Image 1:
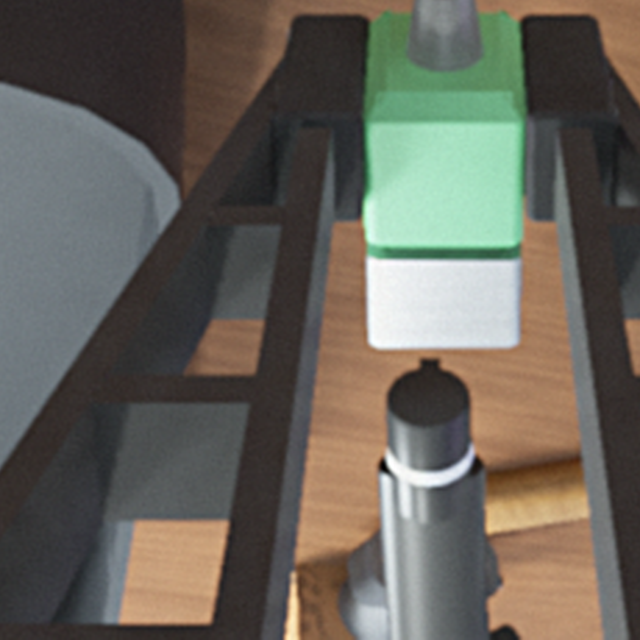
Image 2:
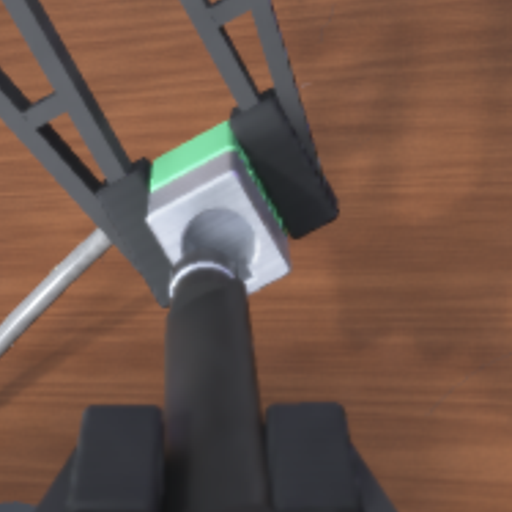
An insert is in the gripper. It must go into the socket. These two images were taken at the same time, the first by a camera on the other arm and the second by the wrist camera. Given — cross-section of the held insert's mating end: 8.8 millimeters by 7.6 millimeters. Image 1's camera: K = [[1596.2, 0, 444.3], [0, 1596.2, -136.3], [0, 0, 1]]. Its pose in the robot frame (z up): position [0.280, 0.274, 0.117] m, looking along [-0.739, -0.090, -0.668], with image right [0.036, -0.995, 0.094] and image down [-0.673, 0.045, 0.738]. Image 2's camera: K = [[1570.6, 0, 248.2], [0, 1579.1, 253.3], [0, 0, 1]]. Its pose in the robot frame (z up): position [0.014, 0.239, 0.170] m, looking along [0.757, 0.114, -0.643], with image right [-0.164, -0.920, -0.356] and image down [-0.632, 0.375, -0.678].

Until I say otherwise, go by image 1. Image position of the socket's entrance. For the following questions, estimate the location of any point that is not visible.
[444, 287]

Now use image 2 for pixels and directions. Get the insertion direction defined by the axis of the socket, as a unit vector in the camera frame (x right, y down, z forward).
[-0.03, -0.35, 0.94]

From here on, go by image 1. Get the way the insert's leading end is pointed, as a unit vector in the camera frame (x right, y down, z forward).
[-0.03, -0.90, -0.43]

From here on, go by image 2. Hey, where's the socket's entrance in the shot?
[219, 245]

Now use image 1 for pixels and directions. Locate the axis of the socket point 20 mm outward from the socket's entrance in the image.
[444, 458]

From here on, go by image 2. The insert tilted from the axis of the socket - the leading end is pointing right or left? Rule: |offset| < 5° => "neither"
neither

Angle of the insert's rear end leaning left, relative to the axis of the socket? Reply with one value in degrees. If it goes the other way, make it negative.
-1

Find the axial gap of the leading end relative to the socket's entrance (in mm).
11.3 mm

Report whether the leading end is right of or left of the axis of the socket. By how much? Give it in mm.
Left, 1.8 mm

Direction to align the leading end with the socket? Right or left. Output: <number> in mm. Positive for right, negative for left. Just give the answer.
1.8

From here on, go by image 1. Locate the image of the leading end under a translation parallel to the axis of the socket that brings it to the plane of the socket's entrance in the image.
[427, 296]

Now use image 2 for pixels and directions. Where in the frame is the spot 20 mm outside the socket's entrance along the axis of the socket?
[221, 311]

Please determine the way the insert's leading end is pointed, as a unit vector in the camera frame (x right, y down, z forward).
[-0.04, -0.32, 0.95]

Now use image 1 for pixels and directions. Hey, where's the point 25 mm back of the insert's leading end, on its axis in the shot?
[437, 596]

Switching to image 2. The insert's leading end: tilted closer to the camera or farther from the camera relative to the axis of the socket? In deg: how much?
Farther, 2°

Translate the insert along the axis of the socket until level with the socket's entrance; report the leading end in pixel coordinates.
[204, 244]

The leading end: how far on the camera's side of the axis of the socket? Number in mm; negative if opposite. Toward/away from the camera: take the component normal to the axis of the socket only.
0.2

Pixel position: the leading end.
[204, 279]

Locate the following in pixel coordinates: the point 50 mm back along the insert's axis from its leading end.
[214, 487]

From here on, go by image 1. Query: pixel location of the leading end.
[427, 396]

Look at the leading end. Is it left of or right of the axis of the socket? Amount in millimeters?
Left, 1.5 mm

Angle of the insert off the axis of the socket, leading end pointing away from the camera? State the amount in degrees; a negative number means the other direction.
1

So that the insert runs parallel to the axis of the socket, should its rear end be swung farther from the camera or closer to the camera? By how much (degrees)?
Farther, 1°
